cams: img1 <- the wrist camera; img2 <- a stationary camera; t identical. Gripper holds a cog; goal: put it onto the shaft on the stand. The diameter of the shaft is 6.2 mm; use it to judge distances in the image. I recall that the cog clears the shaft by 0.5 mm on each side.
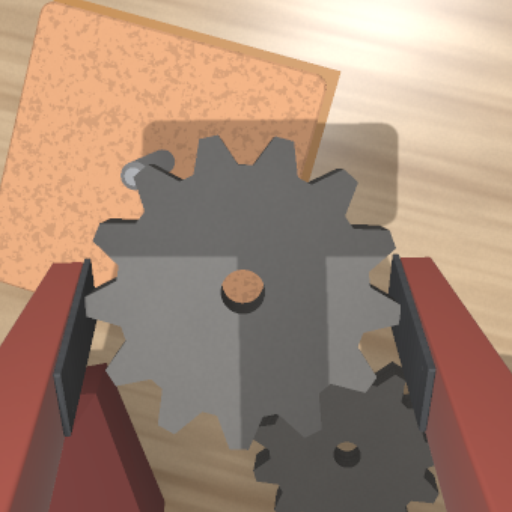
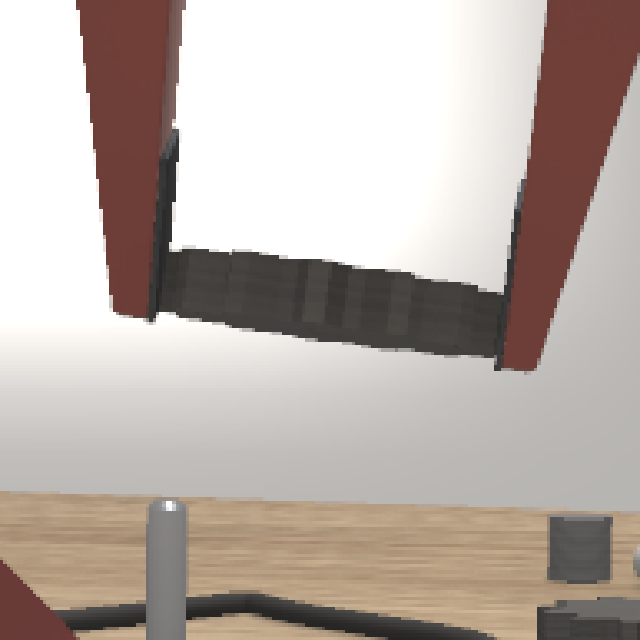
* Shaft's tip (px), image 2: (167, 499)
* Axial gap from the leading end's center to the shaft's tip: 27.5 mm
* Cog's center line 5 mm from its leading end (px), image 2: (335, 302)
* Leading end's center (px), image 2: (331, 334)
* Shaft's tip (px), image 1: (133, 176)
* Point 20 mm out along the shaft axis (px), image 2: (168, 374)

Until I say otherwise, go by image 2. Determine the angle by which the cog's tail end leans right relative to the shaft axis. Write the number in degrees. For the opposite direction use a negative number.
7

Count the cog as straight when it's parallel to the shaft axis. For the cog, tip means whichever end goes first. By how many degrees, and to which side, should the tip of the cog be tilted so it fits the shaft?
7° to the right

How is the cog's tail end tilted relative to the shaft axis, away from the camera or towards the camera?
Away
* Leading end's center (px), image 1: (242, 282)
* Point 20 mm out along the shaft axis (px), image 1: (106, 190)
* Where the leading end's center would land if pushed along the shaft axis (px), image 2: (329, 510)
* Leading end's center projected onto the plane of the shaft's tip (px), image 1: (257, 248)

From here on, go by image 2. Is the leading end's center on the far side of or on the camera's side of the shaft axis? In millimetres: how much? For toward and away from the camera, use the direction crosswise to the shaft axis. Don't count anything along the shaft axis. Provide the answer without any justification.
17.8 mm to the camera's side

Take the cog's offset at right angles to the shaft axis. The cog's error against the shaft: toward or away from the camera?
Toward
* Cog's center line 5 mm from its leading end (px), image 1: (242, 287)
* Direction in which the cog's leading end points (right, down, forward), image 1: [0.01, -0.01, 1.00]

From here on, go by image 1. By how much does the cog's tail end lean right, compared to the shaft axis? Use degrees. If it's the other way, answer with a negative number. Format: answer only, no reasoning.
6

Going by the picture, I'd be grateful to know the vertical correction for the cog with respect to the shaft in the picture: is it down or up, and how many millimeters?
Up, 14.8 mm
